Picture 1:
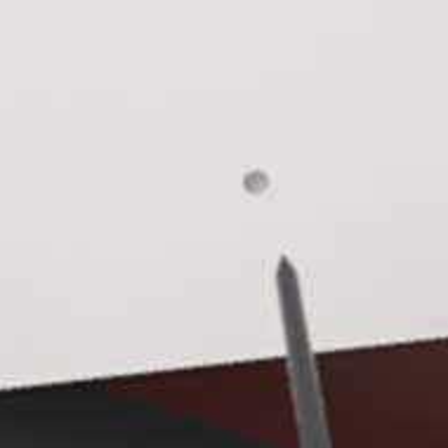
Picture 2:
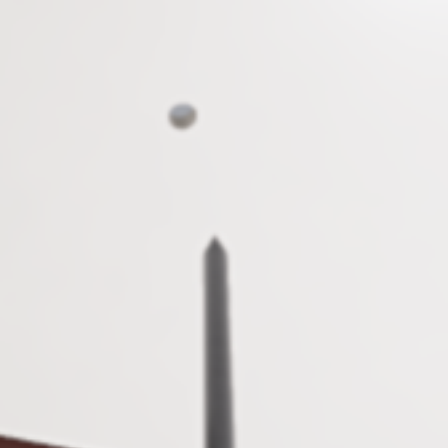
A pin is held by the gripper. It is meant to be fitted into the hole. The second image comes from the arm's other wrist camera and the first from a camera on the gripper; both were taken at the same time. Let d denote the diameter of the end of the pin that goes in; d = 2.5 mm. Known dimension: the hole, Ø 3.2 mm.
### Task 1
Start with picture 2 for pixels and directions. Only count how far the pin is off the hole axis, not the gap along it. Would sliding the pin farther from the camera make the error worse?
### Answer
Yes
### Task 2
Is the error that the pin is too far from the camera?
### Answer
Yes
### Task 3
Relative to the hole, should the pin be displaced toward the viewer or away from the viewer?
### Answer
Toward the viewer
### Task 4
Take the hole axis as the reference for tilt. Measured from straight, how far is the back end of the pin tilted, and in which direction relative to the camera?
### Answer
2°, toward the camera
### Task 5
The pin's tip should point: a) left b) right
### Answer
a
